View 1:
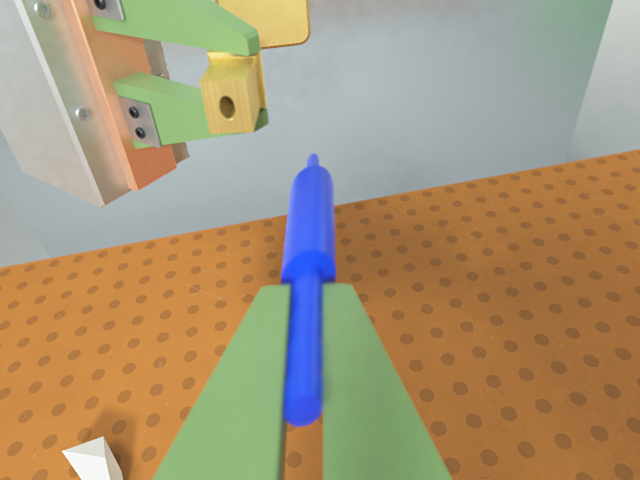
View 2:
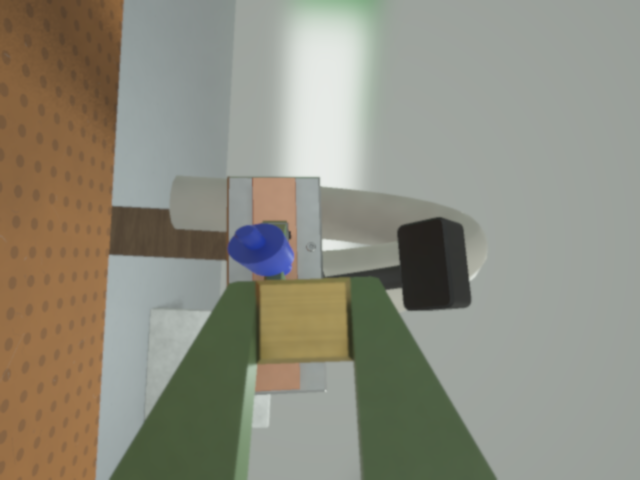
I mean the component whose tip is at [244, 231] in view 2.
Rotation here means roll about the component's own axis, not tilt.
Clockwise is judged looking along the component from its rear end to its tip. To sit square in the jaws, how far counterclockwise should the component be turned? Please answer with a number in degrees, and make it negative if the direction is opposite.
16
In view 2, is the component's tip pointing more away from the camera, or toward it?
Toward
